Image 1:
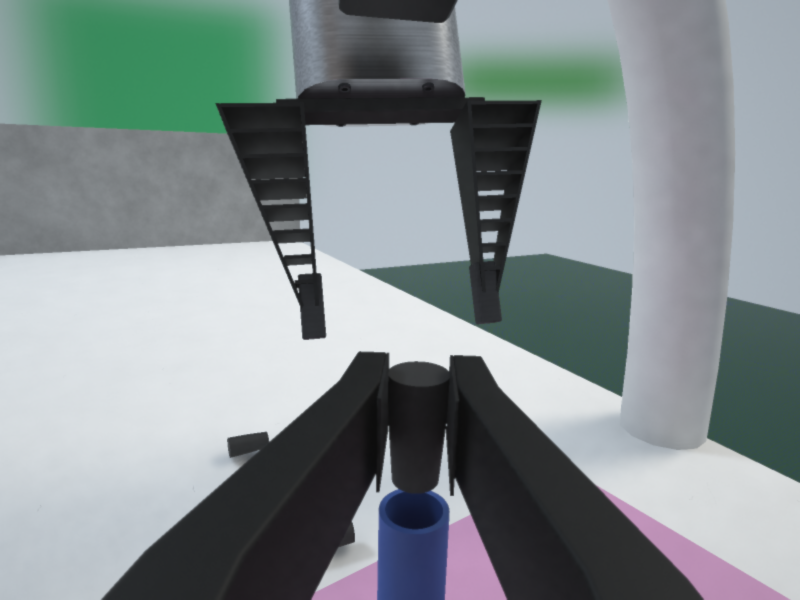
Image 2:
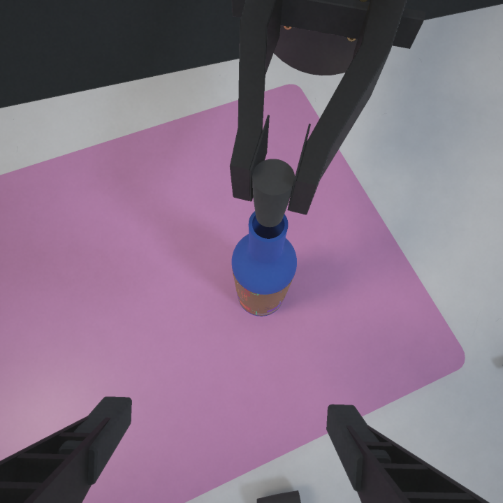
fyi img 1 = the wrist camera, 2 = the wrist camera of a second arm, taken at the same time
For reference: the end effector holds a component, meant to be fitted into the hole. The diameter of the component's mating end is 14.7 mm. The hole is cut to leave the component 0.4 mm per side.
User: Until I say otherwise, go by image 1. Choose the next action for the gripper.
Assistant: It's lined up and straight, so push it straight in.
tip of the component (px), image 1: (415, 478)
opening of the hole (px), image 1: (414, 509)
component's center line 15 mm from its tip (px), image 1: (417, 427)
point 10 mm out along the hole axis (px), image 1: (415, 476)
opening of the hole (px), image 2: (268, 223)
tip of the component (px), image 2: (269, 214)
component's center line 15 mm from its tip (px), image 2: (271, 197)
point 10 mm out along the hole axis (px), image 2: (269, 214)
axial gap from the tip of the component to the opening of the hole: 9 mm
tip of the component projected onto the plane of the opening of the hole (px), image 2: (268, 223)
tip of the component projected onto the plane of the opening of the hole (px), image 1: (414, 509)
